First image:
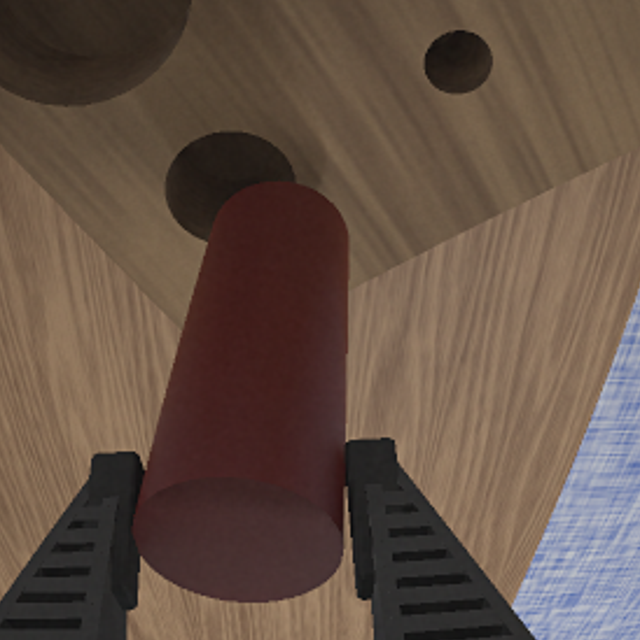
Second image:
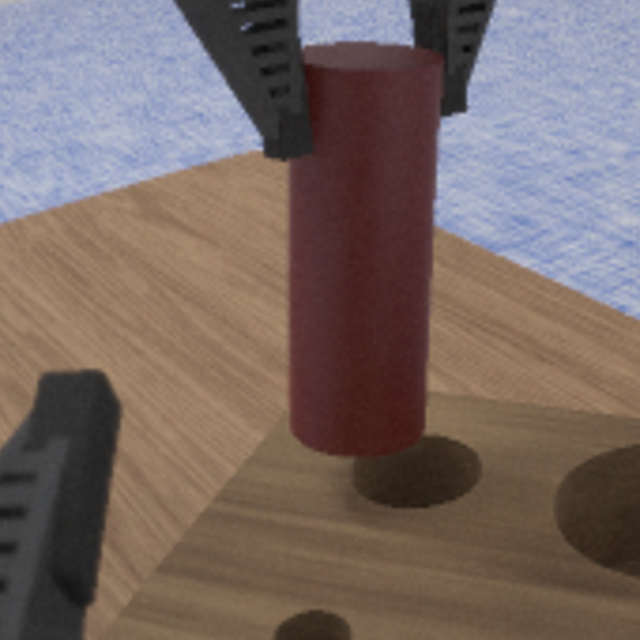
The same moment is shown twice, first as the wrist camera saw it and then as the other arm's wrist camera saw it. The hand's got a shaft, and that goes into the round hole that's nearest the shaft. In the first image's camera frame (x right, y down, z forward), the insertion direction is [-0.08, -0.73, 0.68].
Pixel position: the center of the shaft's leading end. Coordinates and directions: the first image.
(280, 241)
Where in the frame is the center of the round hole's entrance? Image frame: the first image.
(230, 190)
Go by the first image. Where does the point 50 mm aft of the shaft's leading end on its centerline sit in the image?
(256, 400)
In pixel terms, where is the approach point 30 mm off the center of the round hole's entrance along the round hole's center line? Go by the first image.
(226, 262)
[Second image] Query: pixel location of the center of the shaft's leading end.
(357, 423)
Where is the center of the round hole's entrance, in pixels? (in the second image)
(416, 469)
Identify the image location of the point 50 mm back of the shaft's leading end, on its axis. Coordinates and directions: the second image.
(361, 201)
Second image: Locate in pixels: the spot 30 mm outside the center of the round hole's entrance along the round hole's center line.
(407, 351)
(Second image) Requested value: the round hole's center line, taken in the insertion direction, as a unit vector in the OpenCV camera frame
[0.00, 0.88, 0.48]
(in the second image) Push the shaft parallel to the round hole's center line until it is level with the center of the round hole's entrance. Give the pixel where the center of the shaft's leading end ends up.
(363, 477)
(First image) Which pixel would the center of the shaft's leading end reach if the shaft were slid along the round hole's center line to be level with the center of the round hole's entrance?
(278, 209)
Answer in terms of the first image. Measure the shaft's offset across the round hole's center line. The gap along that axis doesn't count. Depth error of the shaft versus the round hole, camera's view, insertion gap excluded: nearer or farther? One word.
farther
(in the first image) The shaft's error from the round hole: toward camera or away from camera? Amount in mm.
Away from camera, 5 mm.
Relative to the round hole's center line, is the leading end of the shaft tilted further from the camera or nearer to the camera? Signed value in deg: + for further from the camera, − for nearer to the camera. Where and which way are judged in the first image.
0
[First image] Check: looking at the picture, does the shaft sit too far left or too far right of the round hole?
Too far right
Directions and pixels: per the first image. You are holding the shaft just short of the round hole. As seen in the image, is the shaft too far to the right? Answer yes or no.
Yes
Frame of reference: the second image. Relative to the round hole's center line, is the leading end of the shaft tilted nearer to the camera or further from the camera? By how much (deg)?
nearer, 3 degrees
